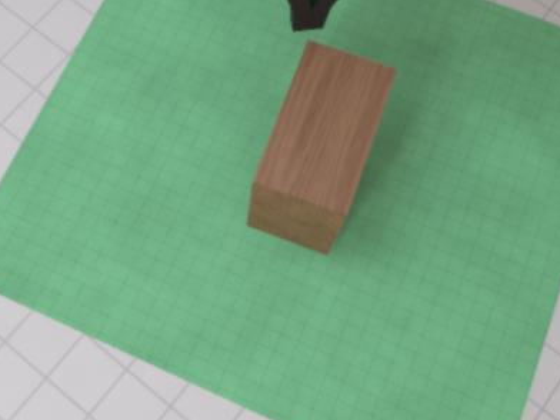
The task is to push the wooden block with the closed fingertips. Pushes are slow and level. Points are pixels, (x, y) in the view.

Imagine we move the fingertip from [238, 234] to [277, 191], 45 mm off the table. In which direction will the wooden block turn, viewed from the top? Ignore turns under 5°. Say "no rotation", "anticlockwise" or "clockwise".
no rotation
